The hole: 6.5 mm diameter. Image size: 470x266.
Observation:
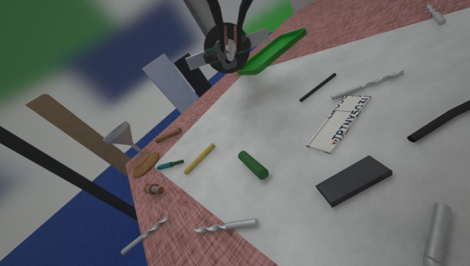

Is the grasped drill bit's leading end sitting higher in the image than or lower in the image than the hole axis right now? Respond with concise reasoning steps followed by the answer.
Leading end at (230,57), hole at (228,60)
Gap along the axis ≈ 18.5 mm
Pushed straight in, it lands at (231,58)
Its miss has a component of 1.9 px toward the top of the picture
Scale that way ≈ 1.03 px/mm
Offset = 1.9 / 1.03 = 1.8 mm
=> higher
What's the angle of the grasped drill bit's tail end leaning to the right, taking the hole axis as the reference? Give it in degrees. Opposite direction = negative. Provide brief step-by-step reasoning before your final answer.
Leading end at (230,57)
50 mm back along its center line: (230,49)
If it were straight, that would be at (227,54)
The difference has a component of 2.6 px to the right
At about 1.48 px/mm, that's 2.6 / 1.48 = 1.8 mm
Its tail end leans asin(1.8 / 50) = 2° that way, so its leading end points to the left
=> +2
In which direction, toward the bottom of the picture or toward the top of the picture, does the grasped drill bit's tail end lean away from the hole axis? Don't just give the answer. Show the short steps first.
Leading end at (230,57)
50 mm back along its center line: (230,49)
If it were straight, that would be at (227,54)
The difference has a component of 4.1 px toward the top of the picture
At about 1.63 px/mm, that's 4.1 / 1.63 = 2.5 mm
Its tail end leans asin(2.5 / 50) = 3° that way, so its leading end points toward the bottom of the picture
=> up
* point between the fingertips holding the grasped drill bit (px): (230,50)
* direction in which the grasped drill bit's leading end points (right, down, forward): [-0.03, -0.31, 0.95]
